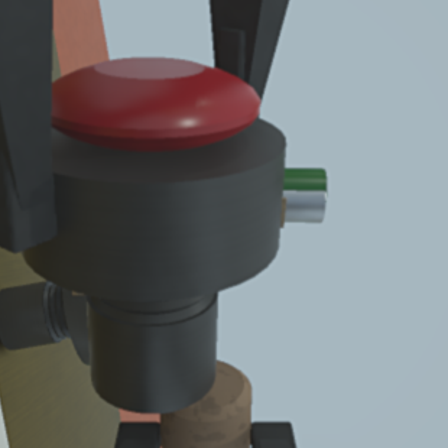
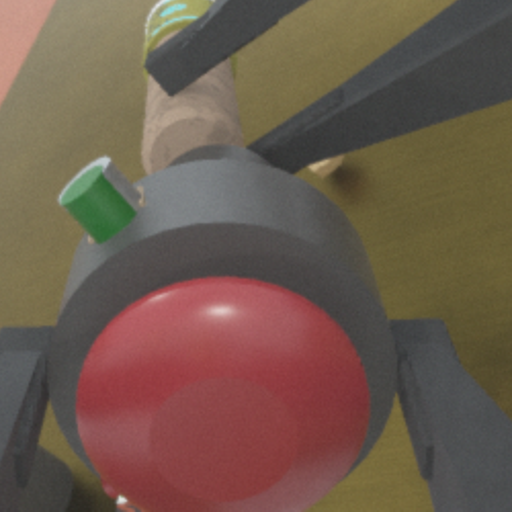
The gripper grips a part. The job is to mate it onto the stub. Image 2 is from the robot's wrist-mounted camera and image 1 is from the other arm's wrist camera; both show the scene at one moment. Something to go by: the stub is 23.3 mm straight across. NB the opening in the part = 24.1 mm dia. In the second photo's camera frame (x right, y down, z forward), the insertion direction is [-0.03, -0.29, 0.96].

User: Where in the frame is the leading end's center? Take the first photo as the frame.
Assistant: (153, 373)
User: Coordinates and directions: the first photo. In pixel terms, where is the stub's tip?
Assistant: (205, 382)
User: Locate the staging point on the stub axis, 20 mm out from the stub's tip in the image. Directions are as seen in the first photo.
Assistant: (205, 314)
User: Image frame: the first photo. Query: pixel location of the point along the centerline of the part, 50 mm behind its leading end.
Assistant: (151, 187)
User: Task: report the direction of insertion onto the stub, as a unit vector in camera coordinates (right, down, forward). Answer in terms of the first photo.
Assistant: [0.00, 0.91, 0.42]
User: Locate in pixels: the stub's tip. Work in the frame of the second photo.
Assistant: (193, 157)
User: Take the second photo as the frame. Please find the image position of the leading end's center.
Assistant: (219, 206)
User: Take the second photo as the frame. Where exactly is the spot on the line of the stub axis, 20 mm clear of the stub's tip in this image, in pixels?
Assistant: (194, 198)
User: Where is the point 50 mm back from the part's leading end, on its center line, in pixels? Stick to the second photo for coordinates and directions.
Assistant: (221, 336)
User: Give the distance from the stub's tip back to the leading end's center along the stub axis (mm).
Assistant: 0.6 mm
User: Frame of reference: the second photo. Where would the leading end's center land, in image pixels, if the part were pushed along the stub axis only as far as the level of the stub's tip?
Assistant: (219, 205)
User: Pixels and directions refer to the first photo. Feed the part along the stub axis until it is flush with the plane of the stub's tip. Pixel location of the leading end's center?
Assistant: (153, 375)
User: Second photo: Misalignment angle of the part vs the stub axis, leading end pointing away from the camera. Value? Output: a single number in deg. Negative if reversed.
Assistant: 0
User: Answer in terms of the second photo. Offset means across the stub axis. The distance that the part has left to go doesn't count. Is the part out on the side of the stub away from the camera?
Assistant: Yes
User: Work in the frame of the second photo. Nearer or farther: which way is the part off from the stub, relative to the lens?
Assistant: Farther
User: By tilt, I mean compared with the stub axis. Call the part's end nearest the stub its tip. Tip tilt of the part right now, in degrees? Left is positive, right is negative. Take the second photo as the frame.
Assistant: -2°
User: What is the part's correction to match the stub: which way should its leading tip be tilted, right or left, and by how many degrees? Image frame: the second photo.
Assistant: Left, 2 degrees
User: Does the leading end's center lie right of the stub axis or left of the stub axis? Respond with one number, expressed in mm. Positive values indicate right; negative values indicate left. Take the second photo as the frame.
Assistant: 5.2
